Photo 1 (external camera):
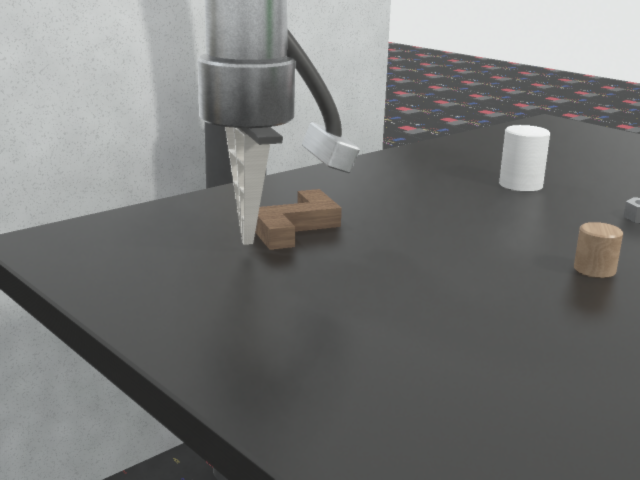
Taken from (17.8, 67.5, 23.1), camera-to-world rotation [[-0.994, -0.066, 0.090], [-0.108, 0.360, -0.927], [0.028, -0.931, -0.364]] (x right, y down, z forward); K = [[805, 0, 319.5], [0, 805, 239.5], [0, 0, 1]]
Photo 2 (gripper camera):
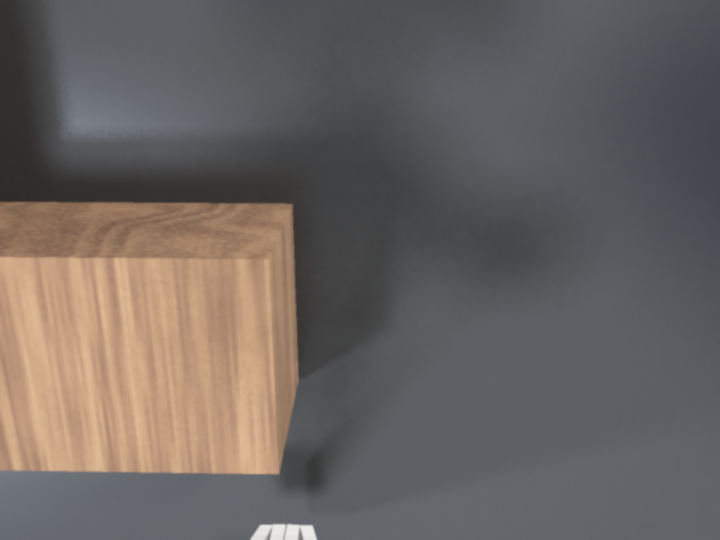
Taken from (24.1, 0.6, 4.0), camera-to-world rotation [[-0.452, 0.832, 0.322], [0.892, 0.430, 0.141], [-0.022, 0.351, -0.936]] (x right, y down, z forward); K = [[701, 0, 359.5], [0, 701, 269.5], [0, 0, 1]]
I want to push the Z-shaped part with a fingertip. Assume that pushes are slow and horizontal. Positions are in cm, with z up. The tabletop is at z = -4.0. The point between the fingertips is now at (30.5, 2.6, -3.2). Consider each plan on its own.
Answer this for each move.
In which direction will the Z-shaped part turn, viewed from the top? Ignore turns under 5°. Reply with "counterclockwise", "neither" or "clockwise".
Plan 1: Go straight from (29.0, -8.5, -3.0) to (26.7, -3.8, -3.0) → neither
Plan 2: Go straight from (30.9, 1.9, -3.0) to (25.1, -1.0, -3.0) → counterclockwise
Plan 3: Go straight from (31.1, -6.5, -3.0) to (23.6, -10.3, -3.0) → clockwise
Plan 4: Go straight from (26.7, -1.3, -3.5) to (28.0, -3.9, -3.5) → clockwise
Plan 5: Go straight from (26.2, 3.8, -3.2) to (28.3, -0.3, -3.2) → clockwise
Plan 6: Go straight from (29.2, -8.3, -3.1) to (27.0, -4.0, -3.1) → neither
